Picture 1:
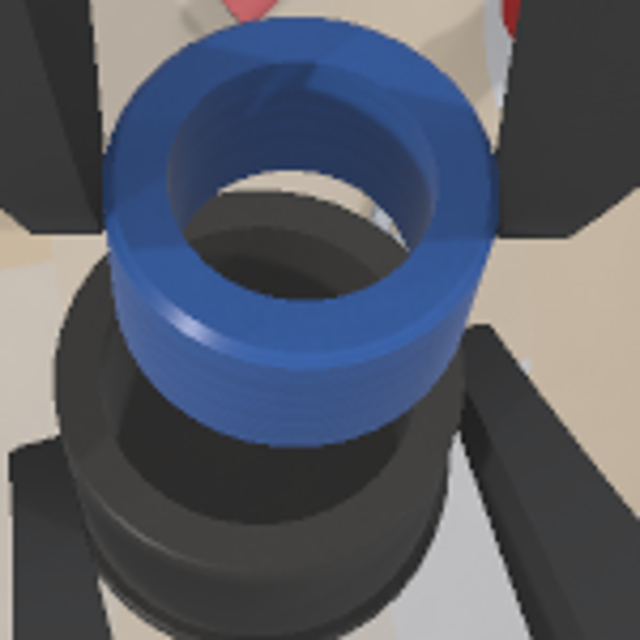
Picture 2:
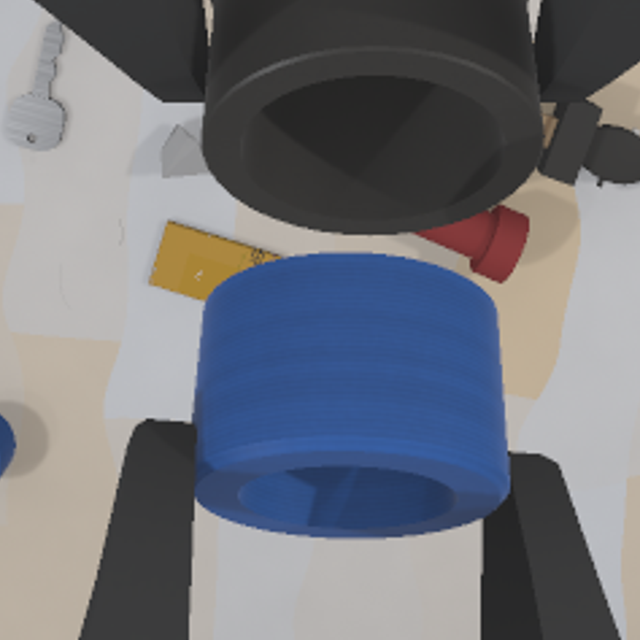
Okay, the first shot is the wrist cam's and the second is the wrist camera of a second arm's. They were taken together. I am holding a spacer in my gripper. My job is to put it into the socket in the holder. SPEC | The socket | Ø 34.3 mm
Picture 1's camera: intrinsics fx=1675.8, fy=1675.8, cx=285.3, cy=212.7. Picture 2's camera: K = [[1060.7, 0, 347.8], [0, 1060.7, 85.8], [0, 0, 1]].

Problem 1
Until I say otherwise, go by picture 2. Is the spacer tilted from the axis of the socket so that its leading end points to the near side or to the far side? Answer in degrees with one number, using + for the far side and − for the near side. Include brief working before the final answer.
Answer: If it were straight, the spacer would be seen about 66° from end-on
It's seen about 66° from end-on
Its back end leans 66 - 66 = 0°
Answer: 0

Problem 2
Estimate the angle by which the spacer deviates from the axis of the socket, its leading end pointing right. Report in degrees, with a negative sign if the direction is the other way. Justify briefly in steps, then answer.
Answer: Leading end at (350, 321)
20 mm back along its center line: (347, 499)
If it were straight, that would be at (350, 499)
The difference has a component of 3.0 px left
At about 9.54 px/mm, that's 3.0 / 9.54 = 0.3 mm
Its back end leans asin(0.3 / 20) = 1° that way, so its leading end points right
Answer: 1

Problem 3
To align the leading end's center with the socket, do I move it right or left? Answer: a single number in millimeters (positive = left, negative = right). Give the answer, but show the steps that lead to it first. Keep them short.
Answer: Leading end at (350, 321), socket at (372, 155)
Gap along the axis ≈ 23.3 mm
Pushed straight in, it lands at (350, 152)
Its miss has a component of 22.3 px left
Scale that way ≈ 7.74 px/mm
Offset = 22.3 / 7.74 = 2.9 mm
Answer: -2.9
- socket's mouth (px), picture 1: (259, 369)
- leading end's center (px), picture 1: (292, 276)
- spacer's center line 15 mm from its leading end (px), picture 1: (299, 204)
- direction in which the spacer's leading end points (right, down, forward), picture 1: [-0.04, 0.45, 0.89]
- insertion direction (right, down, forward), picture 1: [-0.02, 0.45, 0.89]
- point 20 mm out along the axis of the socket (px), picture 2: (374, 297)
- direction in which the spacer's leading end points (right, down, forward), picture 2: [0.02, -0.80, 0.60]
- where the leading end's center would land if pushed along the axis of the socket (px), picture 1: (286, 367)

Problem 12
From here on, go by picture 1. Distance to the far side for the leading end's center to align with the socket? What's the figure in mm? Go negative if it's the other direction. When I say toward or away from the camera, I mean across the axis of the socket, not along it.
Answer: -0.3

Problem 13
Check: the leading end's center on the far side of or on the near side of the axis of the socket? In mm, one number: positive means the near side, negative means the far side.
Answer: -0.3
